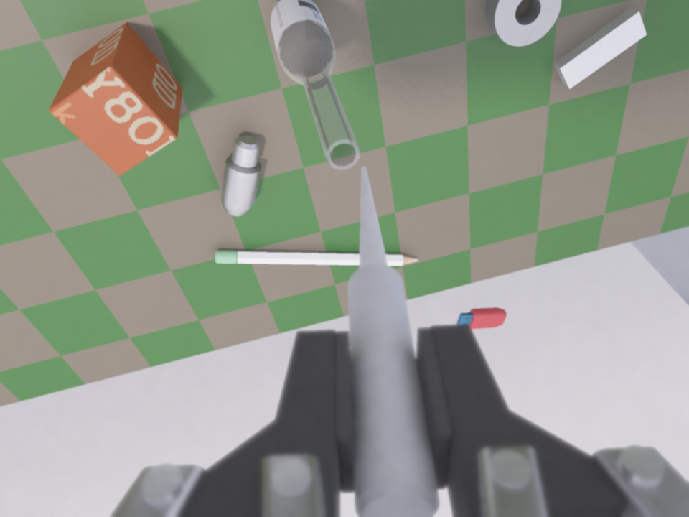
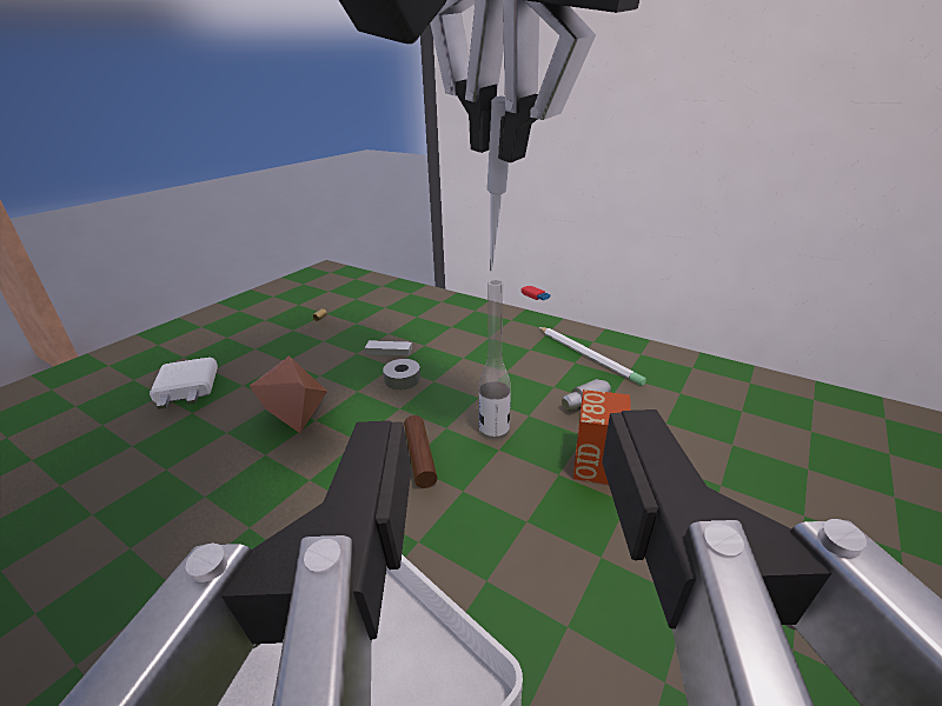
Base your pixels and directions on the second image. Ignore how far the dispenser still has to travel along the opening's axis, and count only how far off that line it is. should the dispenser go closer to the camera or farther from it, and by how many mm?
closer to the camera, 3.8 mm

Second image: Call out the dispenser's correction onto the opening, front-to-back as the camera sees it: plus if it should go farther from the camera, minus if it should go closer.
-3.8 mm

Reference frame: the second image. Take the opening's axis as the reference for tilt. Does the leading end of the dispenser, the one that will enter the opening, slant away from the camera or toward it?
away

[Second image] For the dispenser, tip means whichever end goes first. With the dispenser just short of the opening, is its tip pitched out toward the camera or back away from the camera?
Back away from the camera

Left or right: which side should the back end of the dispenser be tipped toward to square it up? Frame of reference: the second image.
Left

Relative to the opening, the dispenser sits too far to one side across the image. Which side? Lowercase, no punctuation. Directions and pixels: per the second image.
left

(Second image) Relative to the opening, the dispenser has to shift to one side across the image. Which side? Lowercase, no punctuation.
right

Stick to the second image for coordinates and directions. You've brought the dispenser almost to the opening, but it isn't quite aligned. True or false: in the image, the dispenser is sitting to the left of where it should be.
True
